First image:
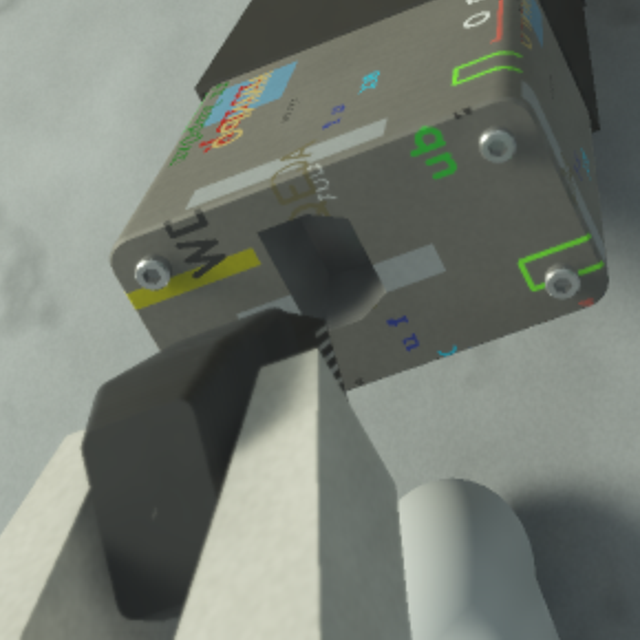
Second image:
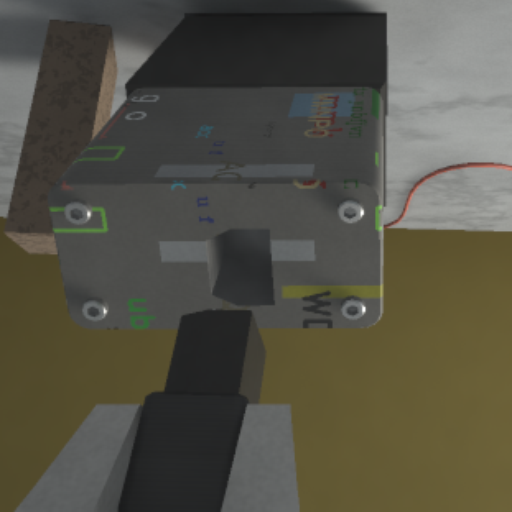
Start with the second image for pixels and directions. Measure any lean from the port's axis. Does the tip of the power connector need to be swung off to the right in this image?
Yes.
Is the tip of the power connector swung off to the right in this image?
No.
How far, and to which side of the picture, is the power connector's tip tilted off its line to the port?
6.3° to the left
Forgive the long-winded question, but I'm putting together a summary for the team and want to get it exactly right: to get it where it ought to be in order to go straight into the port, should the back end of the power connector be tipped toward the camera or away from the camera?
Toward
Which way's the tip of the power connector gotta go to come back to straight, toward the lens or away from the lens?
Away
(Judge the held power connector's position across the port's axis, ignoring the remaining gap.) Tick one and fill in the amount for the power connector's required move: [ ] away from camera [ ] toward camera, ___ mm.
Away from camera, 1.9 mm
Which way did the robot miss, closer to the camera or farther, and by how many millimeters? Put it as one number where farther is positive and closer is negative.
-1.9 mm
